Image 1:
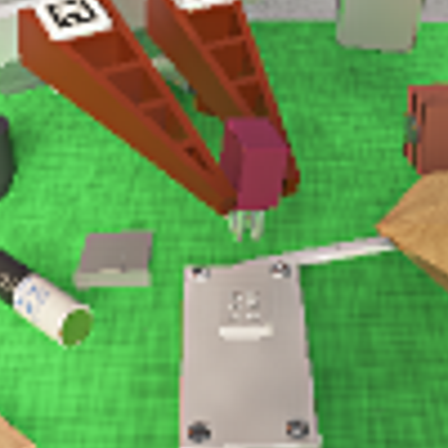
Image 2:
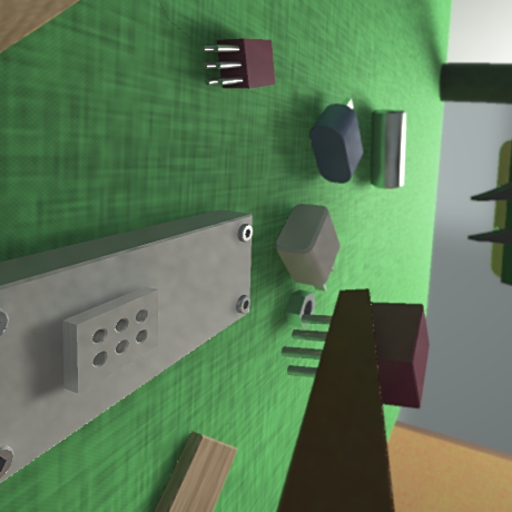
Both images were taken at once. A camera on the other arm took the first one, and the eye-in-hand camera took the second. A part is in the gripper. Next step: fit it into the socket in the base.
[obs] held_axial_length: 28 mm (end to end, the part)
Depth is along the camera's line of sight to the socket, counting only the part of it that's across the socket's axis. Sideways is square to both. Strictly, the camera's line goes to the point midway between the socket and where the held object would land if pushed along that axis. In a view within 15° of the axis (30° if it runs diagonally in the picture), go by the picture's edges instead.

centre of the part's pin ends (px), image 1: (241, 228)
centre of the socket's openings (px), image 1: (244, 306)
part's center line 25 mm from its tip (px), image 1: (254, 144)
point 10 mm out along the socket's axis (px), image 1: (243, 278)
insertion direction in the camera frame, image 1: [0.01, 0.71, 0.70]
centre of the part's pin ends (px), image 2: (296, 343)
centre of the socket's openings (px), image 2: (122, 336)
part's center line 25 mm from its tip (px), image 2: (405, 351)
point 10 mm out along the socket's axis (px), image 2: (157, 346)
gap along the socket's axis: 36 mm
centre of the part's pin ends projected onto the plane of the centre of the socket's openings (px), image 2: (171, 311)
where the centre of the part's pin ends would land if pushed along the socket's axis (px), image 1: (245, 335)
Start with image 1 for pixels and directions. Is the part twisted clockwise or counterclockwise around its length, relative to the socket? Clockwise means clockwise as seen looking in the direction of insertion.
counterclockwise
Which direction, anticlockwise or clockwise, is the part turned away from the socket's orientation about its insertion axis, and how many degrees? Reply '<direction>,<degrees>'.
anticlockwise,16
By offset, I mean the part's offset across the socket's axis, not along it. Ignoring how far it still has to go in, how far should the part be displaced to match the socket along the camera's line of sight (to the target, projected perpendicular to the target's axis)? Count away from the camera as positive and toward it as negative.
+14 mm
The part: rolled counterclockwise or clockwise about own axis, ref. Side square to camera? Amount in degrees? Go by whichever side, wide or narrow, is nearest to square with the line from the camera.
Can't tell exactly from this view: somewhere between 16 deg counterclockwise and 59 deg counterclockwise. I'd look again from closer, or from another side.
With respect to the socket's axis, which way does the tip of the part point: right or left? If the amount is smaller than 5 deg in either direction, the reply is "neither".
left
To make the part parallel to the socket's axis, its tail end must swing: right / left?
left
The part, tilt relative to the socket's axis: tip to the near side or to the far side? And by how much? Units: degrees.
far side, 1 deg
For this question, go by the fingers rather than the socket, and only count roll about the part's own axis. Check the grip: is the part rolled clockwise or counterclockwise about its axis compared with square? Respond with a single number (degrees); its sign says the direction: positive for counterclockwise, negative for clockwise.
-12
